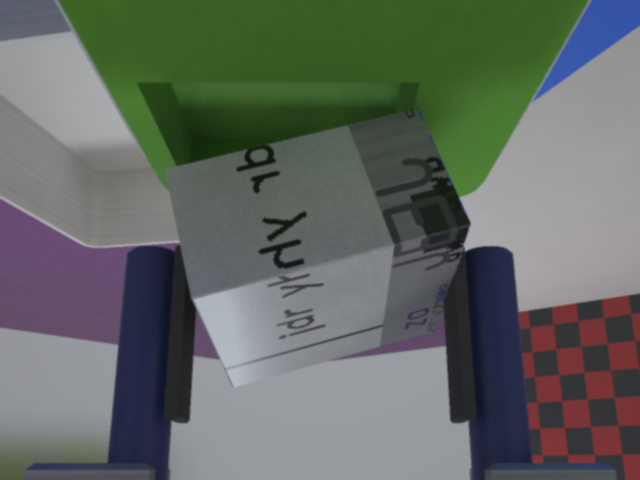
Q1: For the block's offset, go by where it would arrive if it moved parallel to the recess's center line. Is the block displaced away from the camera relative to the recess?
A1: Yes
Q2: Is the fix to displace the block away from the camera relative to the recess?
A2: No
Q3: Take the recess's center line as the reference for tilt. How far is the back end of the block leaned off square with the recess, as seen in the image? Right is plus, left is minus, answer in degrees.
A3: 15°
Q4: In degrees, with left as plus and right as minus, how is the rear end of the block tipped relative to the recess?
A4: -15°
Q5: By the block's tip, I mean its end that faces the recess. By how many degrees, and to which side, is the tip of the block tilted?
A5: 15° to the left
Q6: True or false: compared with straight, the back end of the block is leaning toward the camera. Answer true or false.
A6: true
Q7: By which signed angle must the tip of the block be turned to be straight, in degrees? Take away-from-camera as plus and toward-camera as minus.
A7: -12°
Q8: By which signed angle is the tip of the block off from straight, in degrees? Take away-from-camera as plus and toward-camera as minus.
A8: +12°
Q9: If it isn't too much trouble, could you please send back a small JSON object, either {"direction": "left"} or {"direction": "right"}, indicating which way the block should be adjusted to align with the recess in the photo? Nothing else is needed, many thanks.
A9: {"direction": "left"}
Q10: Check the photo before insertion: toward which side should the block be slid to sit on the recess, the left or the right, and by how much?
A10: The left, 3.1 mm
